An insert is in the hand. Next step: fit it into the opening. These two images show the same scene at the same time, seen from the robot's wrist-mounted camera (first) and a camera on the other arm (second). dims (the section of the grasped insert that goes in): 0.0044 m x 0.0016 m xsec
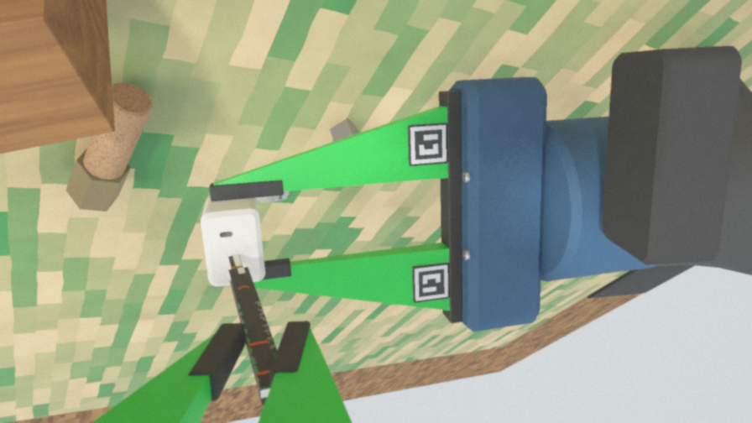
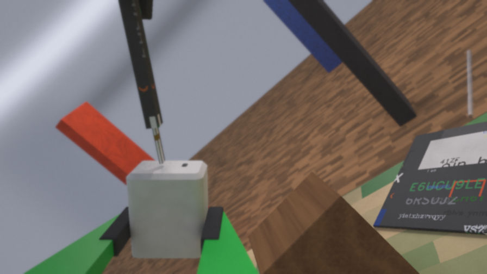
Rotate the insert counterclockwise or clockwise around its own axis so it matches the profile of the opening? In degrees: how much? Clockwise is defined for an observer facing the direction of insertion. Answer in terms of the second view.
Counterclockwise, 1°

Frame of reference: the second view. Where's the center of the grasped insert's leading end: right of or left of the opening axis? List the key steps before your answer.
Leading end at [162, 162], opening at [184, 165]
Gap along the axis ≈ 1.8 mm
Pushed straight in, it lands at [162, 166]
Its miss has a component of 22.3 px left
Scale that way ≈ 2.6 px/mm
Offset = 22.3 / 2.6 = 8.6 mm
=> Left

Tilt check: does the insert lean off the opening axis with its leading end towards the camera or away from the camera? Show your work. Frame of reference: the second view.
If it were straight, the insert would be seen about 74° from end-on
It's seen about 70° from end-on
Its tail end leans 74 - 70 = 4° towards the camera, so its leading end points away from the camera
=> Away

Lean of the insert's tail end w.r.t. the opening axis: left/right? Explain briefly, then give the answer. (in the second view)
Leading end at [162, 162]
50 mm back along its center line: [134, 27]
If it were straight, that would be at [155, 27]
The difference has a component of 20.1 px left
At about 2.96 px/mm, that's 20.1 / 2.96 = 6.8 mm
Its tail end leans asin(6.8 / 50) = 8° that way, so its leading end points right
=> Left

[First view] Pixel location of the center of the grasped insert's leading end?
[233, 257]

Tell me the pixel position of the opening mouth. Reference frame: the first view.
[226, 234]

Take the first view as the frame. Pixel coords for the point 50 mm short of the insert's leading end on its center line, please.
[254, 326]

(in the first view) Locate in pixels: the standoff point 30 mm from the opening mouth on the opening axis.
[224, 260]

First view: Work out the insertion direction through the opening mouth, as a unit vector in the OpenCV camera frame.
[-0.24, -0.24, 0.94]

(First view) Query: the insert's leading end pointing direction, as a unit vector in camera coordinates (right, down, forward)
[-0.35, -0.33, 0.88]

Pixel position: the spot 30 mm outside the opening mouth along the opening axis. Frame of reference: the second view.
[181, 88]

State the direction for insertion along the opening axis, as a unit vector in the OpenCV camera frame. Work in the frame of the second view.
[0.00, 0.97, 0.22]

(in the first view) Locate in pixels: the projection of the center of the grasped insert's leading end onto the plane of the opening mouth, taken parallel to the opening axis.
[233, 255]

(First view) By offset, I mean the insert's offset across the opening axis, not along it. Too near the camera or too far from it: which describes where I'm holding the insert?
Too far from it.

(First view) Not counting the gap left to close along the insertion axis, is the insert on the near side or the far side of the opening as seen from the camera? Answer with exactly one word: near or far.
far
